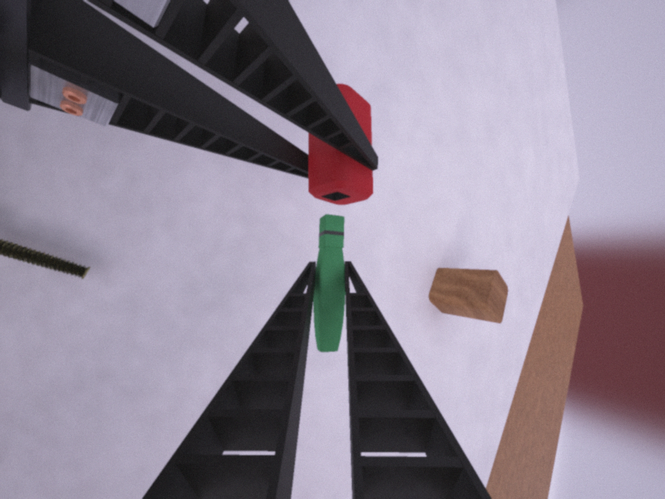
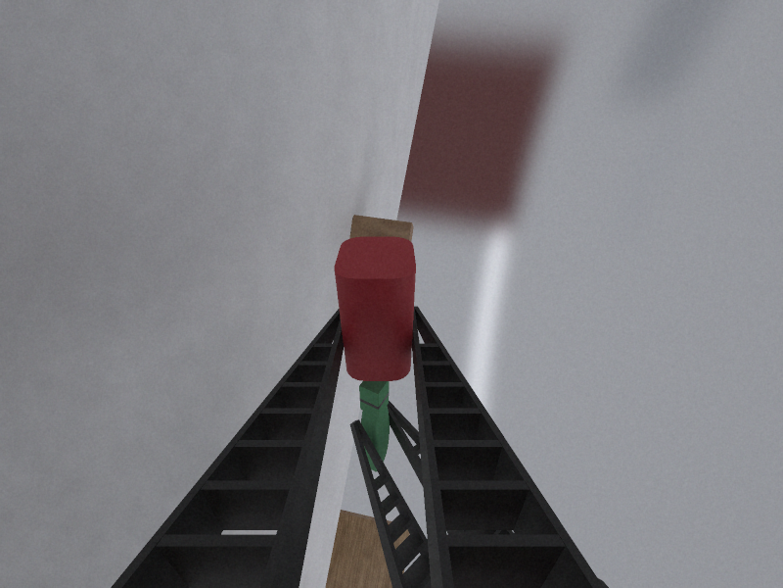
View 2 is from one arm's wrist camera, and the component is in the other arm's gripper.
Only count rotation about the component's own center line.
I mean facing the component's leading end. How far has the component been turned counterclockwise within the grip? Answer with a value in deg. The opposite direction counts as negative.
+22

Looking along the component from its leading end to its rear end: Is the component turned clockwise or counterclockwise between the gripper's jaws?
counterclockwise

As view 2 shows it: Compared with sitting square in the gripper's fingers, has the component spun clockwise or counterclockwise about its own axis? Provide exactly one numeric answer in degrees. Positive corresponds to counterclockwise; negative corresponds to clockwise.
+22

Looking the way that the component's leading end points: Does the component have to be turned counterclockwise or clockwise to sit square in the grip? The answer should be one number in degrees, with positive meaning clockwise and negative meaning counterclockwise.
-22

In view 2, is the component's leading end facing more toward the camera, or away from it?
toward
